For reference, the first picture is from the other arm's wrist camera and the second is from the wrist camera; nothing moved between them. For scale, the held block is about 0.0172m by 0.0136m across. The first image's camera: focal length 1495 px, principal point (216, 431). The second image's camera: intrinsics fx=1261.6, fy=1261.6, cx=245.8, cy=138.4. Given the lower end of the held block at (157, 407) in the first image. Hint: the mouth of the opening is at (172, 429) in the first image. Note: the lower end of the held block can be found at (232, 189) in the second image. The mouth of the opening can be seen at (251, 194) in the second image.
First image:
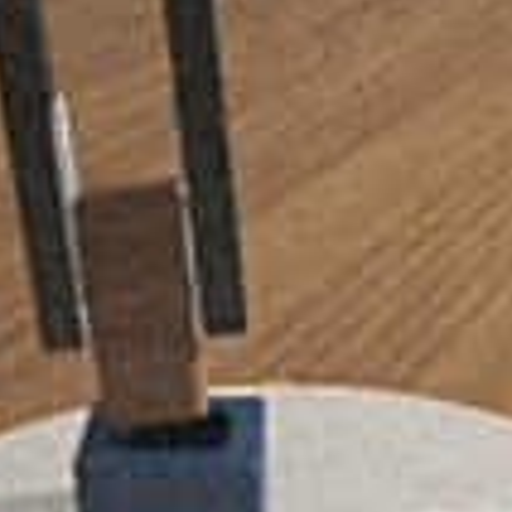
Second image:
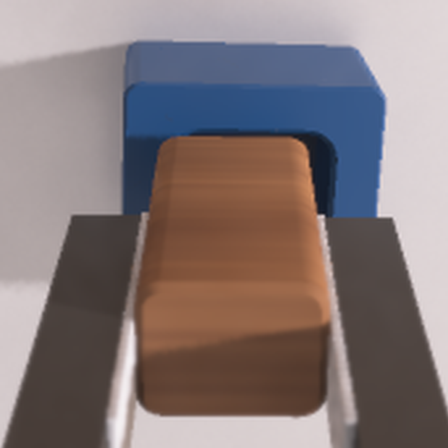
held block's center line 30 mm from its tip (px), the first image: (134, 239)
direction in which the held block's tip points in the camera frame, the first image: [0.11, 0.89, 0.44]
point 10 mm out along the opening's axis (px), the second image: (258, 228)
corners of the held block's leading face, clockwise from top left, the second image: (164, 140), (301, 141), (298, 237), (165, 236)
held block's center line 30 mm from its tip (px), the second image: (232, 312)
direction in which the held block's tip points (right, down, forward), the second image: [-0.01, -0.35, 0.94]
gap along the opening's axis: 3 mm
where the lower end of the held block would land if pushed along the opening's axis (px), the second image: (230, 179)
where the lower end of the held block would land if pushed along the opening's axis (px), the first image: (158, 424)
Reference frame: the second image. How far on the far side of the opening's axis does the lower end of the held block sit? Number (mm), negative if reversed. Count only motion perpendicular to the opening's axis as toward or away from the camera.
-2
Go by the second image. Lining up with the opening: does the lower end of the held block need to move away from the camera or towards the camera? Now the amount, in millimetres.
away, 2 mm
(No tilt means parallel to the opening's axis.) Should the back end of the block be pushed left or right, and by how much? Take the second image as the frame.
Right, 4°
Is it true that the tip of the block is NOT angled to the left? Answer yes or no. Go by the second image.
yes
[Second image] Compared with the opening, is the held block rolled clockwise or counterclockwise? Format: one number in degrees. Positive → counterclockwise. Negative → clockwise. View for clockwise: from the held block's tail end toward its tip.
2
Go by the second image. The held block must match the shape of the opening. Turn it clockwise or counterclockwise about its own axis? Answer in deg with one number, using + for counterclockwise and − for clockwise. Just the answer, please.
-2
